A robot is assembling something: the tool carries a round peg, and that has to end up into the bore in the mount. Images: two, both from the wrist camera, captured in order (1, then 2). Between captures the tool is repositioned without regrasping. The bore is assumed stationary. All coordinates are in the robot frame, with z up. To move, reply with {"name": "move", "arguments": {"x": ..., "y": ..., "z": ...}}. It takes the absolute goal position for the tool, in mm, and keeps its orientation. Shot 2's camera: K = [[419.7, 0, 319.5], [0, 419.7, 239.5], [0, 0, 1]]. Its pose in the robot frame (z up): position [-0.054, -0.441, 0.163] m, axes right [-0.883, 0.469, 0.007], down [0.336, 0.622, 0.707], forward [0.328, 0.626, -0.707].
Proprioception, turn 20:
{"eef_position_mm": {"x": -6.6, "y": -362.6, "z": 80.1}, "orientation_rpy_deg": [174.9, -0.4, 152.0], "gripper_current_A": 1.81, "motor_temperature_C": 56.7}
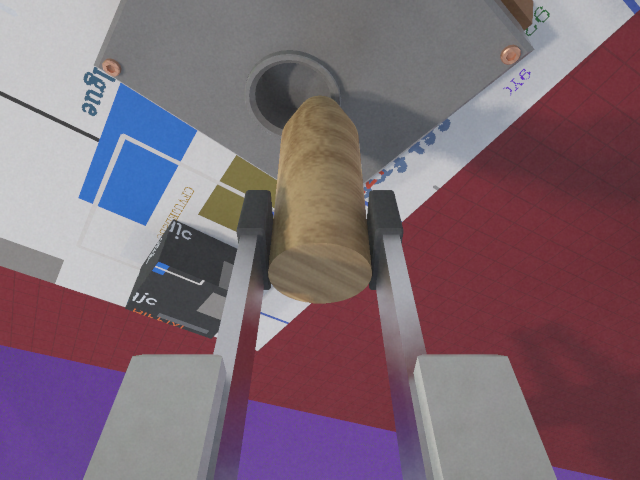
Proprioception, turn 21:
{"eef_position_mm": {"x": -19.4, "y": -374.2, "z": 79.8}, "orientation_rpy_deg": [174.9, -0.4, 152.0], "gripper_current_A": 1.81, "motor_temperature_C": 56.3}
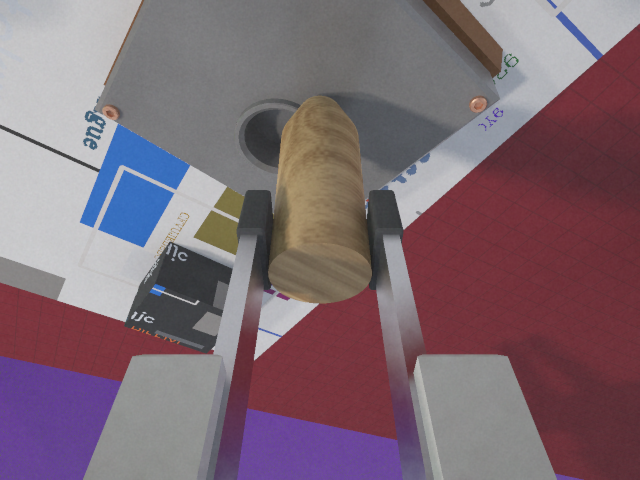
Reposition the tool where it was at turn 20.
{"name": "move", "arguments": {"x": -6.6, "y": -362.6, "z": 80.1}}
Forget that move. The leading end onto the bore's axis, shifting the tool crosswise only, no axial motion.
{"name": "move", "arguments": {"x": 0.3, "y": -369.8, "z": 77.7}}
